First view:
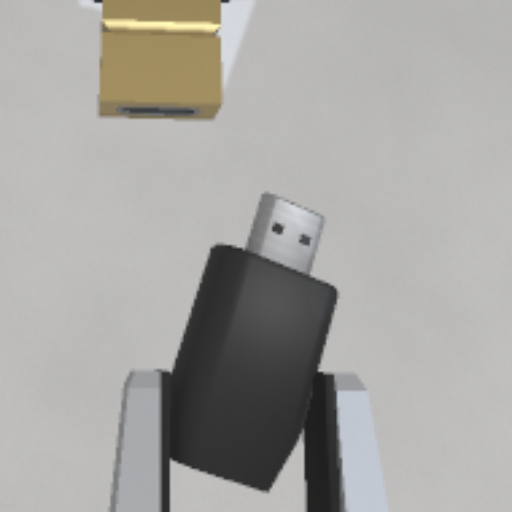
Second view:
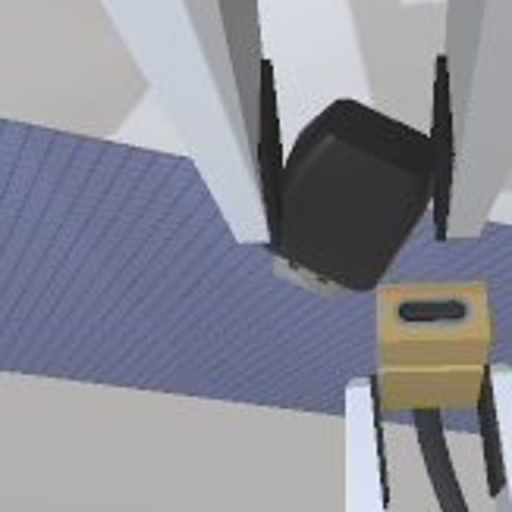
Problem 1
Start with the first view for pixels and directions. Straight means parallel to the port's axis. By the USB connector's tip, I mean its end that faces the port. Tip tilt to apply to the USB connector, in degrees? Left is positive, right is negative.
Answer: +18°

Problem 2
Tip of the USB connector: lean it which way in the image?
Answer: Left

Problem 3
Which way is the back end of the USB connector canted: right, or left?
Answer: It's canted left.

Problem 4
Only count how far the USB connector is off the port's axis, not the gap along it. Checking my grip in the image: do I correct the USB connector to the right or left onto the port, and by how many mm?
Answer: Left, 15.4 mm

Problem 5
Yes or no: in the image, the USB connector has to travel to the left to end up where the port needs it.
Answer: Yes

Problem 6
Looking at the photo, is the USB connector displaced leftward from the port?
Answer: No

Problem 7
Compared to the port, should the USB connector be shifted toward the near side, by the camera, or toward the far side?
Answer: Toward the near side, 1.5 mm.
